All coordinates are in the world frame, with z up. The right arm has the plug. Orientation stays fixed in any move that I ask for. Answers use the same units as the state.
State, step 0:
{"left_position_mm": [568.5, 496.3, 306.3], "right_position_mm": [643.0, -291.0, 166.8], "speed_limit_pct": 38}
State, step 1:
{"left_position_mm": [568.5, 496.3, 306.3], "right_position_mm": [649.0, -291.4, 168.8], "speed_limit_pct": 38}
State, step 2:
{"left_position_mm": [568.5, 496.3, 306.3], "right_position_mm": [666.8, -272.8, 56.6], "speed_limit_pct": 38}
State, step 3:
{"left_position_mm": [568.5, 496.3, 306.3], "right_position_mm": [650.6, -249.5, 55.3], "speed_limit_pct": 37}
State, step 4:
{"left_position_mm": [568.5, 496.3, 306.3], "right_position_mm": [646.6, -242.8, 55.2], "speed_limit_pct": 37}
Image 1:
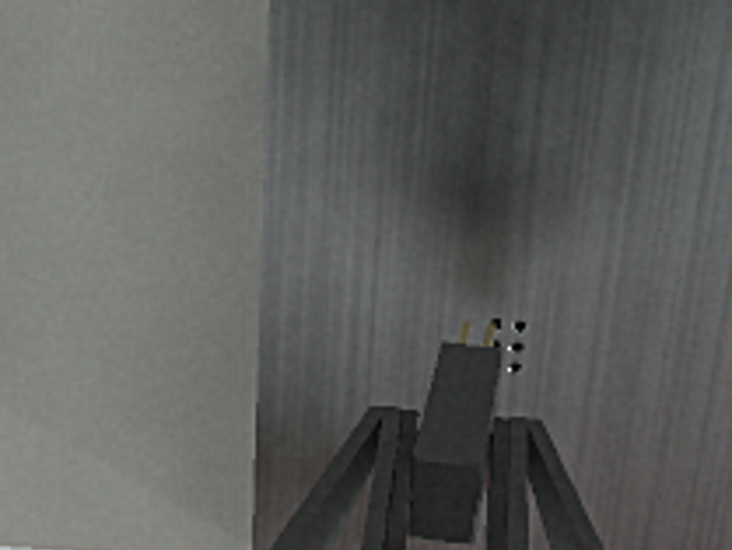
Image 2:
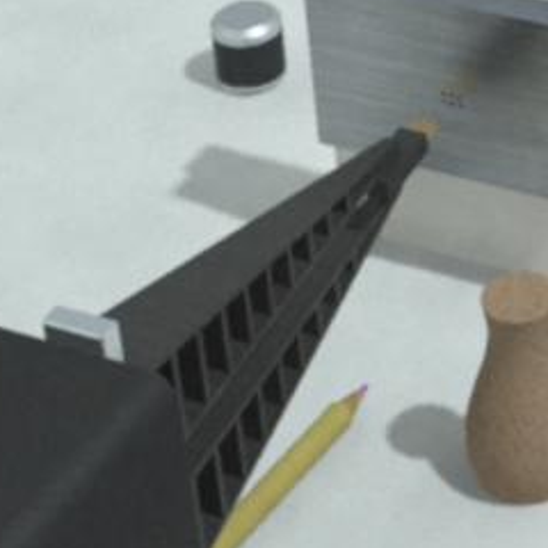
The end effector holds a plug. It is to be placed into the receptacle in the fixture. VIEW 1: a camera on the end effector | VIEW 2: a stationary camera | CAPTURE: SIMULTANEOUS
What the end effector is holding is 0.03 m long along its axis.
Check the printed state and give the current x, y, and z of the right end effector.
[646.6, -242.8, 55.2]
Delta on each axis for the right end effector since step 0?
[3.6, 48.2, -111.6]
